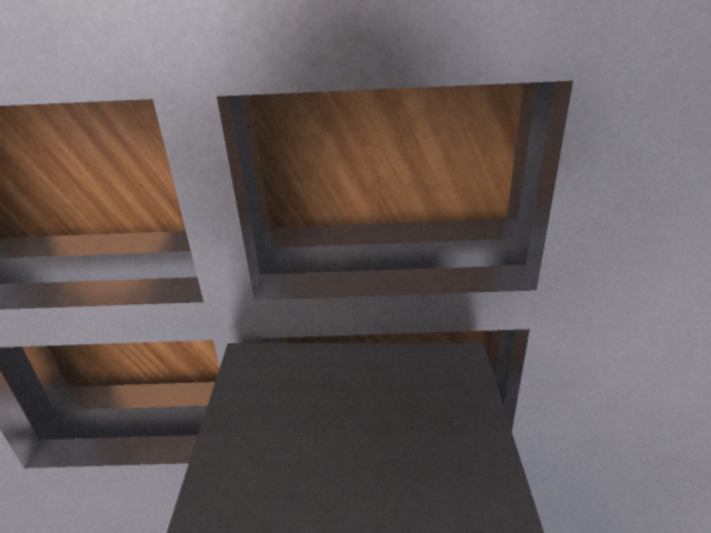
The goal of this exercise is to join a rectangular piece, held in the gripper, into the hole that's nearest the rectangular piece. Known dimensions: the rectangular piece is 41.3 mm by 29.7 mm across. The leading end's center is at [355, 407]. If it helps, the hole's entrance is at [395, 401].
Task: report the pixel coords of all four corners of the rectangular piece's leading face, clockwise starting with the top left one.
[236, 344], [474, 344], [459, 463], [251, 463]
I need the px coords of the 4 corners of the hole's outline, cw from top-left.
[261, 338], [529, 328], [508, 454], [283, 460]
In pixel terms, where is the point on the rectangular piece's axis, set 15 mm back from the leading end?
[355, 475]
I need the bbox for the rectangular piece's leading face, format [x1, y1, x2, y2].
[236, 344, 474, 463]
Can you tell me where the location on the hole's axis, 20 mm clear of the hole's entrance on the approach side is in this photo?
[402, 501]
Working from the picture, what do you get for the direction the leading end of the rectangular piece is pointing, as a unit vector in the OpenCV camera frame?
[0.00, -0.48, 0.88]
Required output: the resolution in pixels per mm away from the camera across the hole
3.7
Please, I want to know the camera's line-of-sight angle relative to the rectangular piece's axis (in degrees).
42.5
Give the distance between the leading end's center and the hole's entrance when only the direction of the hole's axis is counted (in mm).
3.1
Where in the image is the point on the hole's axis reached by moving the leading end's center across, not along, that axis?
[396, 414]
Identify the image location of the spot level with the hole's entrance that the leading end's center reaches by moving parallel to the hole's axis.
[355, 394]
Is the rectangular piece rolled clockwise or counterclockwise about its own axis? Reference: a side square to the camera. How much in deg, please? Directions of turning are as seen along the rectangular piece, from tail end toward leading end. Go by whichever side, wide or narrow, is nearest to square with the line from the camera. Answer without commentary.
0.0°
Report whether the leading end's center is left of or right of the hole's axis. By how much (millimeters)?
7.2 mm left
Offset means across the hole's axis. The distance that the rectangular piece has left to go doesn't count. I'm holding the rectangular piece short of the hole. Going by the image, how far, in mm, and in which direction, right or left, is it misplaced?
7.2 mm, left
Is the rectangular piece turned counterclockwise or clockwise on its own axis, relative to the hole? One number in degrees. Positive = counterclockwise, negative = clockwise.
-2.5
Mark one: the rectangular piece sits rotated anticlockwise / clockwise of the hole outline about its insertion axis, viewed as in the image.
clockwise
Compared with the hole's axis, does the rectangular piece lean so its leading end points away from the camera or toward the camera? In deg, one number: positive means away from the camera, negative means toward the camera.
+6.7
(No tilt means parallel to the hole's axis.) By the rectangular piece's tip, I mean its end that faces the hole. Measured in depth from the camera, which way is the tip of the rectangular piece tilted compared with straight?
Away from the camera
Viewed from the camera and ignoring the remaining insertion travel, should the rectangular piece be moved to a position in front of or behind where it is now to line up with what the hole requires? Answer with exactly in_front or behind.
behind
